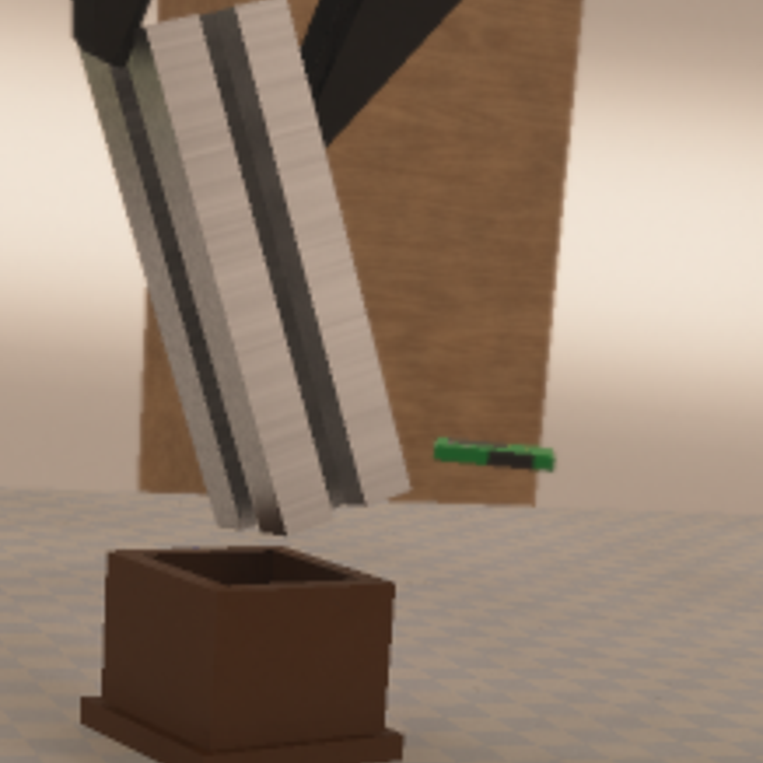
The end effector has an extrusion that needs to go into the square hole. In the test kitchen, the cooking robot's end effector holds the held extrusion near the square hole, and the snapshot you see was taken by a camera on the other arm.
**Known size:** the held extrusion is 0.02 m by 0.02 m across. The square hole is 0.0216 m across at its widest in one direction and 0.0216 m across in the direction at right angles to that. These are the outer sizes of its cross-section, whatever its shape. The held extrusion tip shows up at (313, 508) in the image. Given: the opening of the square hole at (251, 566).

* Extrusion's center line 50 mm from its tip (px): (211, 135)
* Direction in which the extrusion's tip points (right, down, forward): [0.21, 0.91, 0.37]
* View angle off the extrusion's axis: 79°
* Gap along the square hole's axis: 0.0081 m
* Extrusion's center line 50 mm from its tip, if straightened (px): (338, 127)
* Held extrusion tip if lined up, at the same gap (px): (254, 507)
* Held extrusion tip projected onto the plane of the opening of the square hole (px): (309, 566)
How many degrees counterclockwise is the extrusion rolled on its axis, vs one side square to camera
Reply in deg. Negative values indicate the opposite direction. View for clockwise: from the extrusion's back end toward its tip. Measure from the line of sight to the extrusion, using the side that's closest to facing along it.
28
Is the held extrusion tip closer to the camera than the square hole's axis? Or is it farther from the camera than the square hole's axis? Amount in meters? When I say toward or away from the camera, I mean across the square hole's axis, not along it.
Hard to tell from this view: probably between 0.0030 m closer and 0.0090 m farther. I'd look again from closer, or from another side.
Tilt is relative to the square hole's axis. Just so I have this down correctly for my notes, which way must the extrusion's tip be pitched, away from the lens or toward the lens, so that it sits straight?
Toward
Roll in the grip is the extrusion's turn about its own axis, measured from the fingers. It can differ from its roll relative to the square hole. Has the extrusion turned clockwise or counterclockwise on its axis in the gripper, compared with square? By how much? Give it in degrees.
Clockwise, 17°
